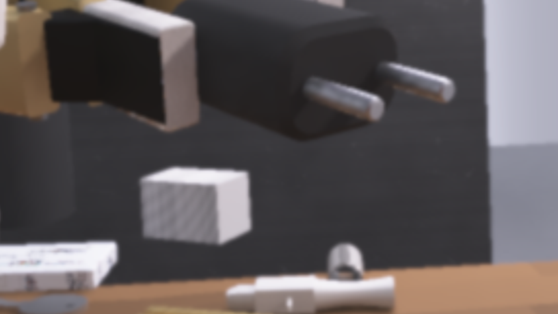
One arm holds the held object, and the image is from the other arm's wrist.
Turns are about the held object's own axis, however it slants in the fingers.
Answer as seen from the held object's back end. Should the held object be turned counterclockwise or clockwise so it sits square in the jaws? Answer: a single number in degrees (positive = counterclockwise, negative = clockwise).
-3
